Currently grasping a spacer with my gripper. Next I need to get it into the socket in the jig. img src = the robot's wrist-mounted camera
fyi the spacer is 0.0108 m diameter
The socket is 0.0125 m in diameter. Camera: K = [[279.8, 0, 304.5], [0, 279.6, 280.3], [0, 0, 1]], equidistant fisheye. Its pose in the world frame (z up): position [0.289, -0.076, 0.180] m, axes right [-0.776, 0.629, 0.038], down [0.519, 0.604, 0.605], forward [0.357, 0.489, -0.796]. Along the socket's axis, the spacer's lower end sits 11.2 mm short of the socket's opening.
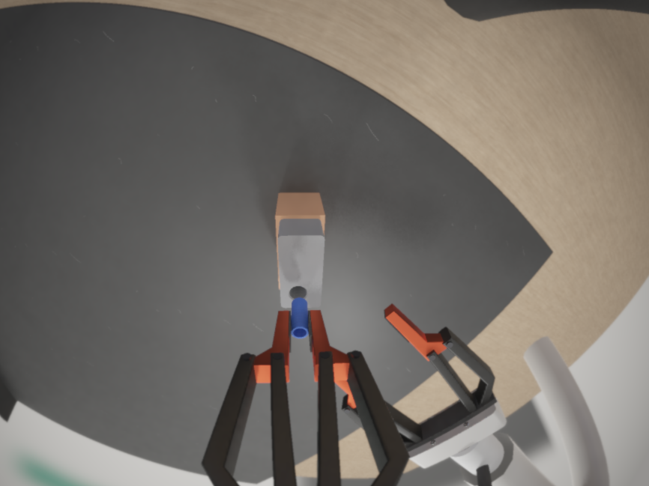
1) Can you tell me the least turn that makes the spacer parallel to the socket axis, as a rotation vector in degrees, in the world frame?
[-1, 0, 0]
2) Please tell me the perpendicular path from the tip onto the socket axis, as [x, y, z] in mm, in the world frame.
[0.8, -0.2, 0.0]
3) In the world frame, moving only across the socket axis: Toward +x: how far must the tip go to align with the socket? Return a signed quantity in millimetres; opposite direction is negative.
0.8
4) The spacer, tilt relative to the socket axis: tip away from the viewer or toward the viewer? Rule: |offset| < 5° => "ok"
ok
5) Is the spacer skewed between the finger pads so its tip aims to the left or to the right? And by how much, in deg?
1° right
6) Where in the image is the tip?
(299, 303)
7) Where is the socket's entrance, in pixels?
(298, 293)
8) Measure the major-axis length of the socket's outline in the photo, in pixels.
18
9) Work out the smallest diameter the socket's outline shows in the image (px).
13
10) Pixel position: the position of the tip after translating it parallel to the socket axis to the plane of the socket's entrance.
(299, 293)
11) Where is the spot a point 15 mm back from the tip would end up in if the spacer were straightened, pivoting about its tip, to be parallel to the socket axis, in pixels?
(300, 319)
